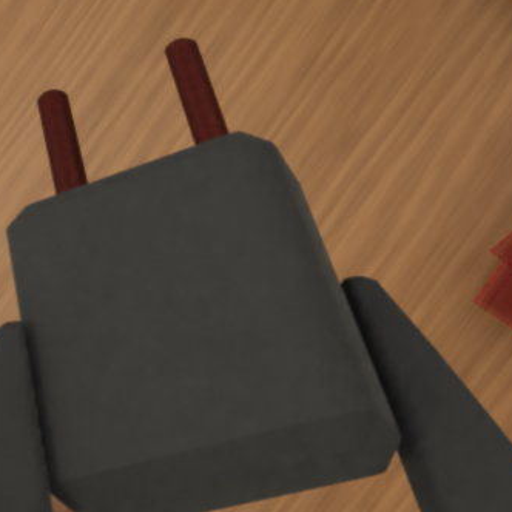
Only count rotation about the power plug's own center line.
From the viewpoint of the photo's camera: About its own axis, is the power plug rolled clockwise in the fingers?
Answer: No
